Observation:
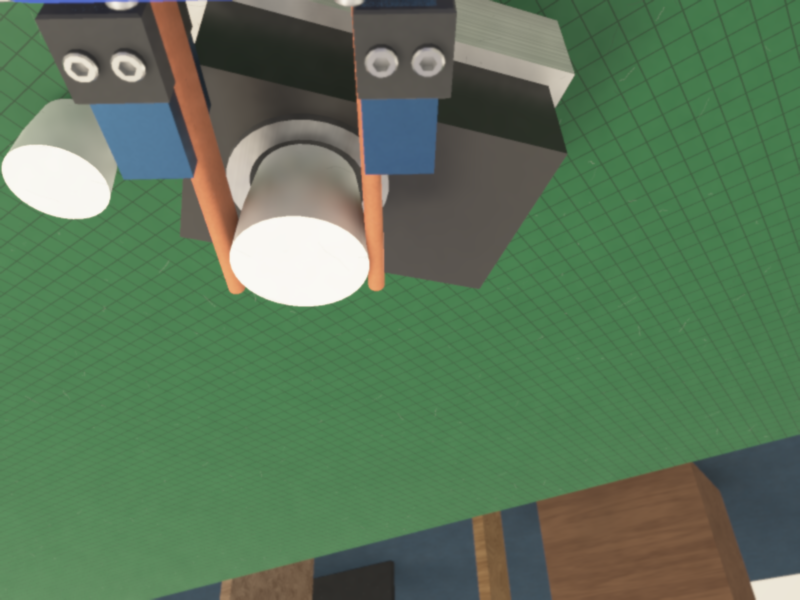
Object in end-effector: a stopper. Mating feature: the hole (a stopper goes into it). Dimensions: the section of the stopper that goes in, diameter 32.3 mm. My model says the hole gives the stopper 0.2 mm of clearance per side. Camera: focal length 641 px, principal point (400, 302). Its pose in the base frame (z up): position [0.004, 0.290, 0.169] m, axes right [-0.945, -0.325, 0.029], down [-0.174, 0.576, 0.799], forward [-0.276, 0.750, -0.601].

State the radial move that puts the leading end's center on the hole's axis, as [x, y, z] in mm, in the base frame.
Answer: [-0.8, 2.6, 0.0]
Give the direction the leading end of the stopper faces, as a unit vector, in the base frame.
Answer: [0.00, 0.00, -1.00]
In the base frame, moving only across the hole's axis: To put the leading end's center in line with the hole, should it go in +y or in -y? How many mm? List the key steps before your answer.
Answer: Move right ≈ 0.4 mm, along [-0.99, -0.15, 0.00]
Move away from the camera ≈ 2.6 mm, along [-0.15, 0.99, 0.00]
y: 0.4 × -0.15 + 2.6 × 0.99 = 2.5 mm
Answer: +y, 2.5 mm
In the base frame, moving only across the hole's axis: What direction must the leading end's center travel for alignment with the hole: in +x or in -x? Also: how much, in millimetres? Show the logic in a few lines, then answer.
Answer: Move right ≈ 0.4 mm, along [-0.99, -0.15, 0.00]
Move away from the camera ≈ 2.6 mm, along [-0.15, 0.99, 0.00]
x: 0.4 × -0.99 + 2.6 × -0.15 = -0.8 mm
Answer: -x, 0.8 mm
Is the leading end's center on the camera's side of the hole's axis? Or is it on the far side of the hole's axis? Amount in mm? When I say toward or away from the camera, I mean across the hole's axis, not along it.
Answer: Camera's side, 2.6 mm
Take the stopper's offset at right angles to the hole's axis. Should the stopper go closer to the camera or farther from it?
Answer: Farther
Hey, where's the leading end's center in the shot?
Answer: (307, 183)
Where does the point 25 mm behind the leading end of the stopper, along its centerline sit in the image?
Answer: (301, 251)
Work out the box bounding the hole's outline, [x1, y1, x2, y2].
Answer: [249, 140, 365, 226]
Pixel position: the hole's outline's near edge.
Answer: (312, 140)
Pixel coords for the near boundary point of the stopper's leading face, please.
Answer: (310, 144)
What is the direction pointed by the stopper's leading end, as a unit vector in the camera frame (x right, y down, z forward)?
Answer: [-0.03, -0.80, 0.60]
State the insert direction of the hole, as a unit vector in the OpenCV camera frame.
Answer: [-0.03, -0.80, 0.60]
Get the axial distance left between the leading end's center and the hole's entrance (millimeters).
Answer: 1.9 mm
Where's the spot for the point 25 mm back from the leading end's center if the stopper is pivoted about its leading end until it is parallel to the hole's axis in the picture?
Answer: (301, 251)
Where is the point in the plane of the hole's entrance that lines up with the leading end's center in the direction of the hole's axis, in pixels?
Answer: (307, 179)
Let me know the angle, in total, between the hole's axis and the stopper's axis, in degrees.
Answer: 0°
